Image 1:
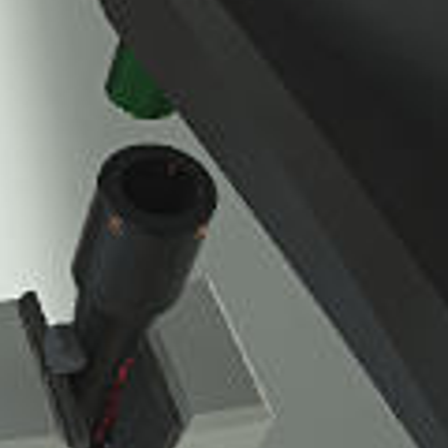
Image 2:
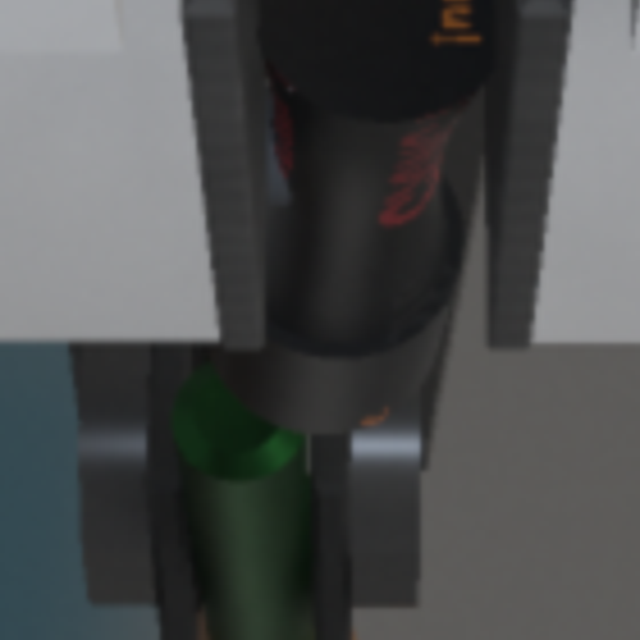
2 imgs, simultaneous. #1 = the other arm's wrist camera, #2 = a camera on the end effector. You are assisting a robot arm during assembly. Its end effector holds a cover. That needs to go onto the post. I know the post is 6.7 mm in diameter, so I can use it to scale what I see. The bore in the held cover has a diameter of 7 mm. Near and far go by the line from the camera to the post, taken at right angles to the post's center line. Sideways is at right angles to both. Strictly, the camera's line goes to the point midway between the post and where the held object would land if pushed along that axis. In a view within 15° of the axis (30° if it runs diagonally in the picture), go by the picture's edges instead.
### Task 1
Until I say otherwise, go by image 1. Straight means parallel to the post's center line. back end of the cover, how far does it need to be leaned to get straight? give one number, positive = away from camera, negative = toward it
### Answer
-4.9°
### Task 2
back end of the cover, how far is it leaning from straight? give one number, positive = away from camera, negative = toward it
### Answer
+4.9°
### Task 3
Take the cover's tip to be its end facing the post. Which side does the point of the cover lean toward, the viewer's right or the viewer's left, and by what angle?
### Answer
The viewer's left, 1.8°
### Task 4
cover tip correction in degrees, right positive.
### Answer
1.8
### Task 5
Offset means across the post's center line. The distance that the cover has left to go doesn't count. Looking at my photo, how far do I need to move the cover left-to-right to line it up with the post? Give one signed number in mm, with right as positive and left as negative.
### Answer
-4 mm
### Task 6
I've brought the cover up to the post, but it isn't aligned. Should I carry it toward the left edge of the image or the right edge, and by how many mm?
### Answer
The left edge, 4 mm
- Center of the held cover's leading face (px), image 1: [158, 186]
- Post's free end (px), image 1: [139, 102]
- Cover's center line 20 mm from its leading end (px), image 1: [108, 326]
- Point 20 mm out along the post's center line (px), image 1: [79, 269]
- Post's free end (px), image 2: [238, 410]
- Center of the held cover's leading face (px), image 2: [321, 322]
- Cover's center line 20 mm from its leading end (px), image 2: [350, 167]
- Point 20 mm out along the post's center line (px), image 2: [220, 252]
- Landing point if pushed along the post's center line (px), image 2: [323, 389]
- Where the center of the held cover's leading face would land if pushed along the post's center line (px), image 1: [188, 107]
